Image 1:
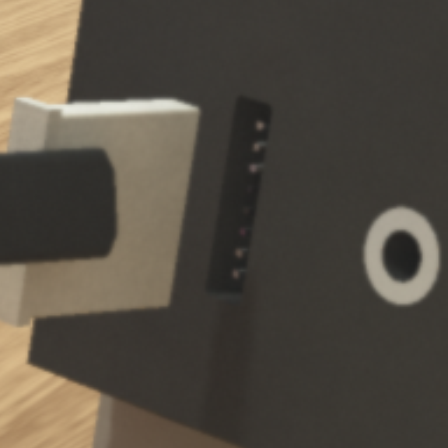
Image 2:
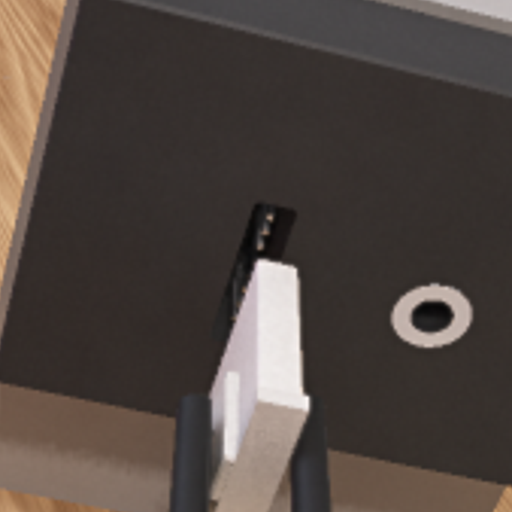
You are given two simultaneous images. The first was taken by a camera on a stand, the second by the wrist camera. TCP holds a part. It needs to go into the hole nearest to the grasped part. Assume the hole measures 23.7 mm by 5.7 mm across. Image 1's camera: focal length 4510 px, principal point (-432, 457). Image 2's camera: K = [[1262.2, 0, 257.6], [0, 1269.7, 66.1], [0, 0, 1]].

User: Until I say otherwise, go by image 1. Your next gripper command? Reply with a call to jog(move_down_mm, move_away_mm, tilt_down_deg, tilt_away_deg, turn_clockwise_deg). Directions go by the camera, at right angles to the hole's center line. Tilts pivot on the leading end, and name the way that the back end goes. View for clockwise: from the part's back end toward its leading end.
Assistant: jog(0.2, 0.1, 0, 0, 0)
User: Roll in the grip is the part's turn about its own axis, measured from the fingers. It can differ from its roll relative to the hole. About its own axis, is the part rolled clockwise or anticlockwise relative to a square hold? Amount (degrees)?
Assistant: Clockwise, 16 degrees
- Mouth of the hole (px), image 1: (238, 200)
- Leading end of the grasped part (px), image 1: (170, 203)
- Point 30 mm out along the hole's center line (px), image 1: (48, 213)
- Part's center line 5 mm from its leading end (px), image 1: (138, 205)
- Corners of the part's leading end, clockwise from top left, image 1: (170, 98), (201, 108), (170, 307), (139, 295)
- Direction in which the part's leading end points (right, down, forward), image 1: [0.79, -0.08, 0.61]
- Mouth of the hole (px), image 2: (252, 276)
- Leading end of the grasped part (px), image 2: (252, 333)
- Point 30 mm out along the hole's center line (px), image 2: (251, 452)
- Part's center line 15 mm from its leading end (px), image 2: (251, 424)
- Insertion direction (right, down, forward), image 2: [0.00, -0.50, 0.87]
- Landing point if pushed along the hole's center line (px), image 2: (252, 275)
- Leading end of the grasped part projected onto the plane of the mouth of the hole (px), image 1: (238, 198)
